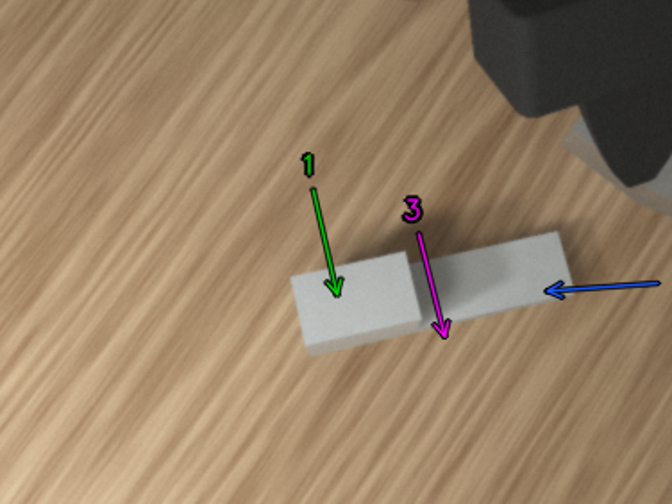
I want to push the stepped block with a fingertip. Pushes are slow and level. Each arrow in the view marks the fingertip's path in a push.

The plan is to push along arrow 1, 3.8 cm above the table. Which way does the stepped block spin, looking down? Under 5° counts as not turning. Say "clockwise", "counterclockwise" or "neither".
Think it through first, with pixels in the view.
The push goes from (313, 189) to (337, 294).
In the view, it goes mostly down.
The center of mass is at (396, 298). Projected to the push's height, it's at (397, 292).
The push's line passes left of the center of mass.
Pushing down, left of the center of mass, turns it counterclockwise.
Answer: counterclockwise
